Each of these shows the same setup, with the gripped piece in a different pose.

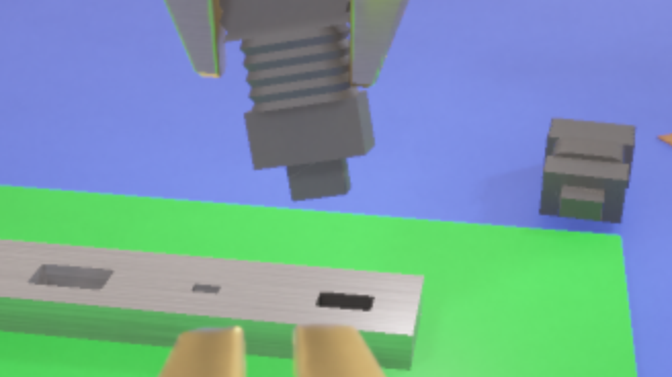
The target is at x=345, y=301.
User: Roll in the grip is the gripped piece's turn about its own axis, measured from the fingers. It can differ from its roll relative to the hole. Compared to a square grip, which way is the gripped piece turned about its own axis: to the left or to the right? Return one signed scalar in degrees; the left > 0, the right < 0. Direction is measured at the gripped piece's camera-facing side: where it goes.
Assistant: 1
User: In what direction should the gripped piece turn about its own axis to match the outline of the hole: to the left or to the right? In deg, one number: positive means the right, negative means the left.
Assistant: 0
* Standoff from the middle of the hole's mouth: 3.01 cm

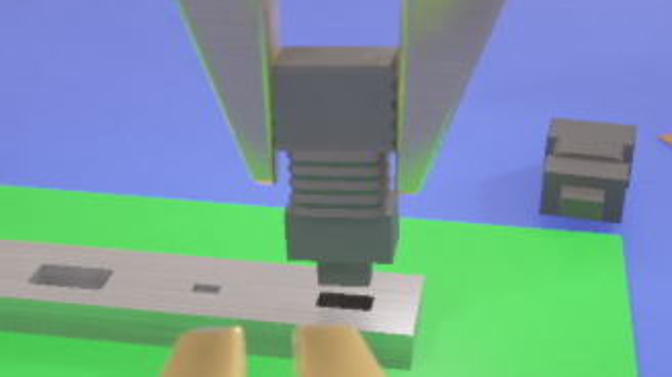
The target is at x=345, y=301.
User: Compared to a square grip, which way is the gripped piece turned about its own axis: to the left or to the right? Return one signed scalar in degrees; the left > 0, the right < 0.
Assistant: 0
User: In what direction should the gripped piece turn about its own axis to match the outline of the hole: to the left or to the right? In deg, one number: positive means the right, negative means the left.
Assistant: 0
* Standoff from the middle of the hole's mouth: 0.53 cm

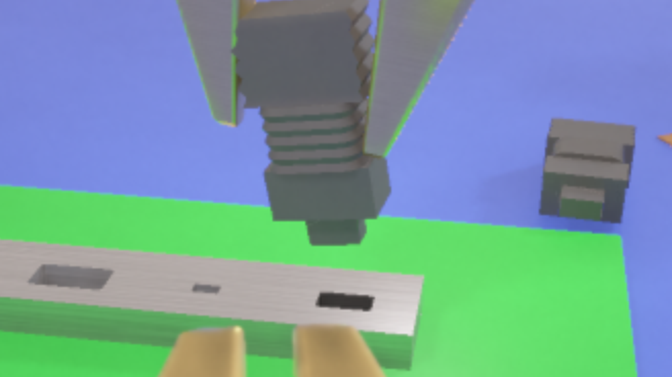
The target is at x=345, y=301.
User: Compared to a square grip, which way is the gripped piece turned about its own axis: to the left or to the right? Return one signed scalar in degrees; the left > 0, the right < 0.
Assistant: 0
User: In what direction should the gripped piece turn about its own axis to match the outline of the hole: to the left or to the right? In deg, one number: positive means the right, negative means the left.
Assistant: 6
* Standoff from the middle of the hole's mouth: 1.59 cm

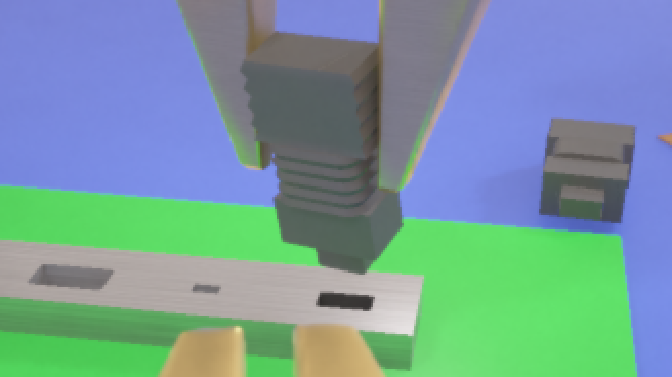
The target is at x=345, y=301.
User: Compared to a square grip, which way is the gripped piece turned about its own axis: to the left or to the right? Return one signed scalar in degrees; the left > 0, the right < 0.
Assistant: 6
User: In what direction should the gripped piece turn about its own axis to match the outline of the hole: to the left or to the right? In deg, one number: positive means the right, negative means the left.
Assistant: 19
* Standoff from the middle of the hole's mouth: 0.98 cm

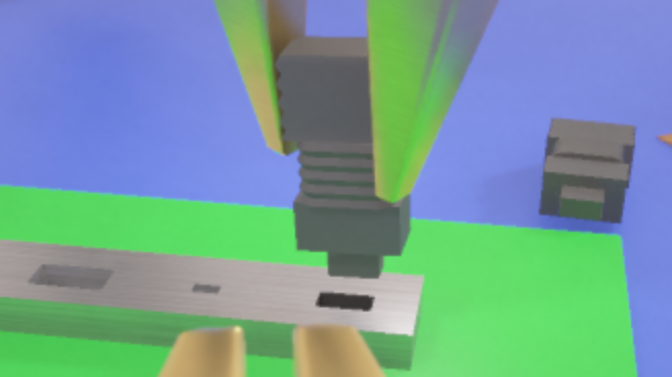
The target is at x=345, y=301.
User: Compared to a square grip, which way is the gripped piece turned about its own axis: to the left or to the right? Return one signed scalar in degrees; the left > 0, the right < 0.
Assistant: -30
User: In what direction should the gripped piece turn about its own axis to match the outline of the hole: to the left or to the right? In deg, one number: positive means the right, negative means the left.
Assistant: 3
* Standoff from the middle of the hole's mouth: 0.69 cm

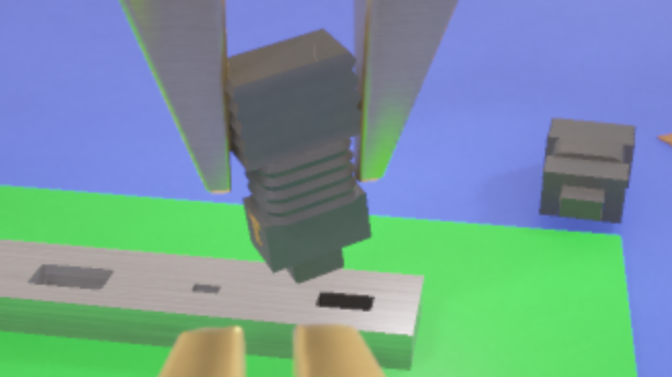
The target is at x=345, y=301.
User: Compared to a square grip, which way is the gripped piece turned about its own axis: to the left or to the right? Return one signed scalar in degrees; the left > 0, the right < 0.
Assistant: -12
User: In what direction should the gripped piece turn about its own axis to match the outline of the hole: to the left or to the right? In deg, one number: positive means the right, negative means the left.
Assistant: -33
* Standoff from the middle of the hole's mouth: 0.88 cm

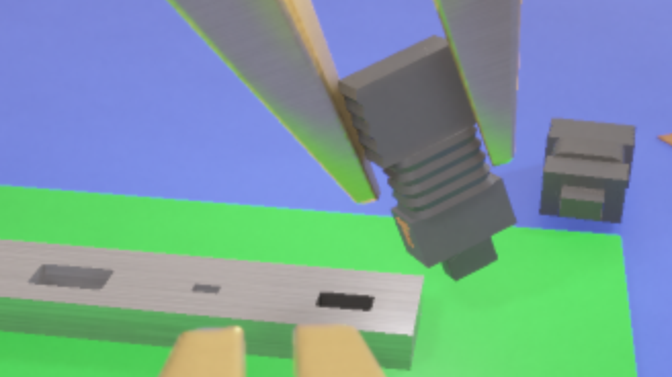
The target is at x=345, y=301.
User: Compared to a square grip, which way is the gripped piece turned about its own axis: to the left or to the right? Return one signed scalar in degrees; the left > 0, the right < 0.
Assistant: -29
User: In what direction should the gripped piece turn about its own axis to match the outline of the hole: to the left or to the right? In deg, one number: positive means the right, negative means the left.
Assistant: -29
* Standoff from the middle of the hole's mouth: 0.44 cm

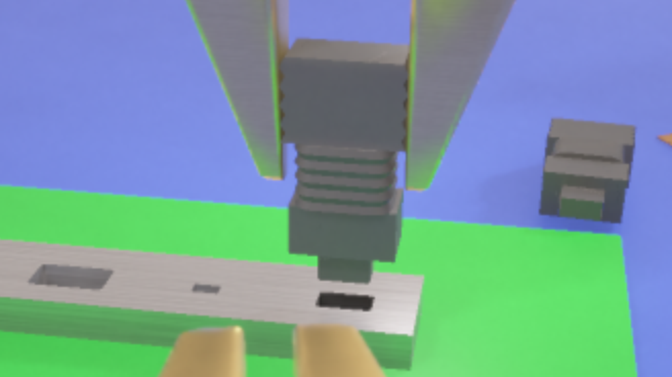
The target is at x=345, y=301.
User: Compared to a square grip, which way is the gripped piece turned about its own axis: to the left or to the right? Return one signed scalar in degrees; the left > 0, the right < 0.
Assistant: 0
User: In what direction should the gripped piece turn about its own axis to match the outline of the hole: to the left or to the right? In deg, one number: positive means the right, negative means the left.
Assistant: 0
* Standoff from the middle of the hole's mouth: 0.65 cm
